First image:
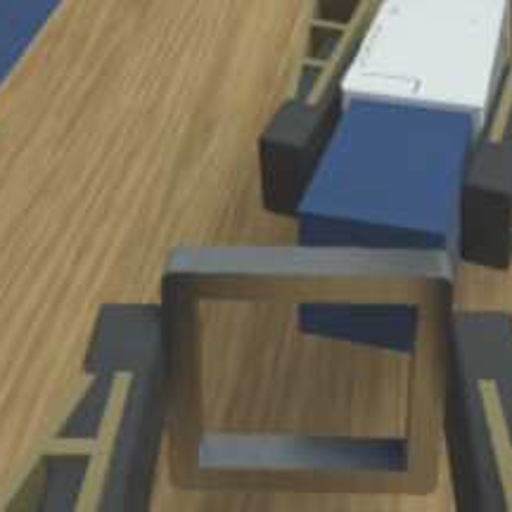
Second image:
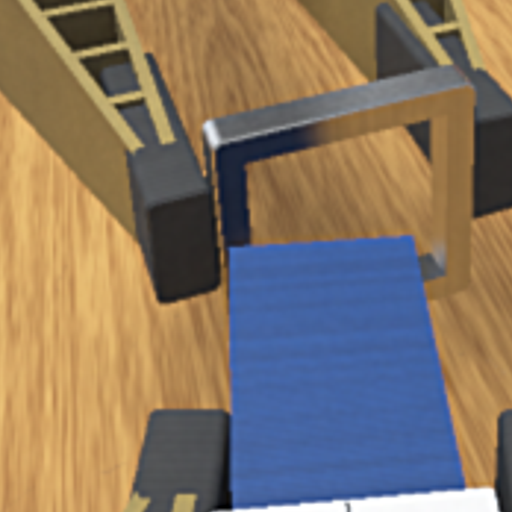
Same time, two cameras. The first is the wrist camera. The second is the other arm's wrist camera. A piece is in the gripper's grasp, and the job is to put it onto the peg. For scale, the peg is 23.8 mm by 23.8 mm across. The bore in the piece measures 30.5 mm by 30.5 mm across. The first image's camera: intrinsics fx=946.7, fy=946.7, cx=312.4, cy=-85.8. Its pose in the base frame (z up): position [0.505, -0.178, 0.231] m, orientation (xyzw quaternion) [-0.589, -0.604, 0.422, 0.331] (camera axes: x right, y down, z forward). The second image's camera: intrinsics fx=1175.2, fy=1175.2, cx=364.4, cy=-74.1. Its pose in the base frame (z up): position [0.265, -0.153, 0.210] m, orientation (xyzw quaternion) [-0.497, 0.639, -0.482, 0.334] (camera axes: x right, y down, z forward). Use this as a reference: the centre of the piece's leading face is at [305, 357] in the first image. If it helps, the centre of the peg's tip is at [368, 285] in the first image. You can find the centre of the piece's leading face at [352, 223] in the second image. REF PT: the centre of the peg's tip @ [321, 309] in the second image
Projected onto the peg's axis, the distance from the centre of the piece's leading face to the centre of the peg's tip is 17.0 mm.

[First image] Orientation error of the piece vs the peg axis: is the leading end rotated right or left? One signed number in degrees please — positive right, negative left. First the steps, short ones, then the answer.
Leading end at [305, 357]
10 mm back along its center line: [304, 413]
If it were straight, that would be at [286, 409]
The difference has a component of 18.9 px right
At about 7.41 px/mm, that's 18.9 / 7.41 = 2.6 mm
Its tail end leans asin(2.6 / 10) = 15° that way, so its leading end points left
Final answer: -15
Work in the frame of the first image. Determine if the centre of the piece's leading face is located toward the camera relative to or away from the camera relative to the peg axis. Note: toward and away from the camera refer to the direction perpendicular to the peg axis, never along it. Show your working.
The first image: leading end at [305, 357], peg at [368, 285]
The second image: leading end at [352, 223], peg at [321, 309]
Let g be the gap along the axis, d the offset away from the first image's camera, and s the offset to the right in the first image
s ≈ -5.5 mm
In the first image it looks 12.5 mm out along the axis: 0.64 g + 0.76 d + 0.02 s = 12.5
In the second image it looks 11.4 mm out along the axis: 0.72 g - 0.69 d - 0.13 s = 11.4
Solving: g = 17.0 mm, d = 2.3 mm
Final answer: away
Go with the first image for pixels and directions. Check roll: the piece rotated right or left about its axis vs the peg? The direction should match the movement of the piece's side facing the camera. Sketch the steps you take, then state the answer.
Across its leading end, its midline runs from [170, 354] to [440, 360]
Matched to the peg, that would run from [170, 357] to [441, 357]
So it's rolled about 2° right
Final answer: right
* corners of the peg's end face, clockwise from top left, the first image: [297, 210], [445, 233], [439, 359], [298, 331]
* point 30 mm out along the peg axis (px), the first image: [321, 432]
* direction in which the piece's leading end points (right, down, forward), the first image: [0.01, -0.34, 0.94]
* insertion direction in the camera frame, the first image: [0.26, -0.29, 0.92]
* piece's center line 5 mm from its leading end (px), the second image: [340, 203]
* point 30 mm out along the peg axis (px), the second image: [306, 166]
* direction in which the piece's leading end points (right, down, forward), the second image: [0.36, 0.40, -0.84]
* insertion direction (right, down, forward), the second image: [0.11, 0.46, -0.88]
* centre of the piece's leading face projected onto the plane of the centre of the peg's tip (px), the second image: [365, 309]
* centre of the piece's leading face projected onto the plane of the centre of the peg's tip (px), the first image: [333, 282]
